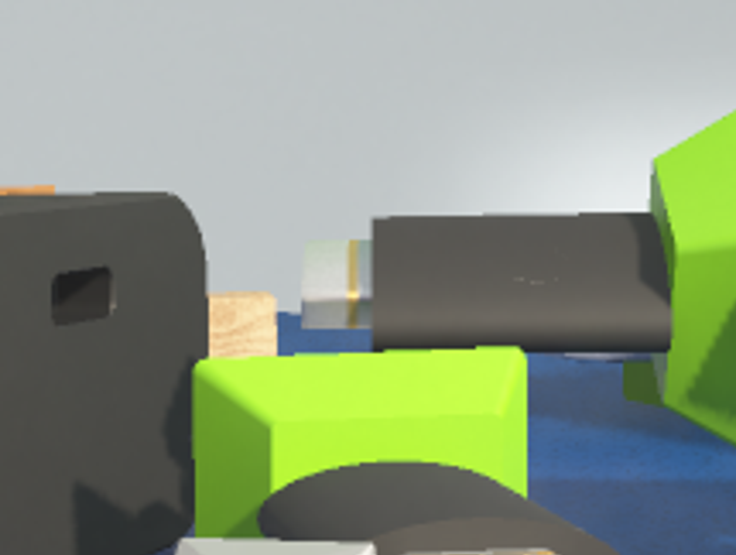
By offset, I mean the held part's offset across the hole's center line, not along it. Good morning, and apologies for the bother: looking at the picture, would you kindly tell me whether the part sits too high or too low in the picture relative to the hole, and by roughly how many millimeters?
Too high, by 1.8 mm
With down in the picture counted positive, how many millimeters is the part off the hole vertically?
-1.8 mm
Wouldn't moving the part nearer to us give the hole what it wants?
Yes
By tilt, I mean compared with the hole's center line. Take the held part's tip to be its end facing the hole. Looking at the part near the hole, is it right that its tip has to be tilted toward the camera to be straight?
No
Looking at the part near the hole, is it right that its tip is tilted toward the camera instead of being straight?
Yes
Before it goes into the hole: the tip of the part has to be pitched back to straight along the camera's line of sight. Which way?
Away from the lens
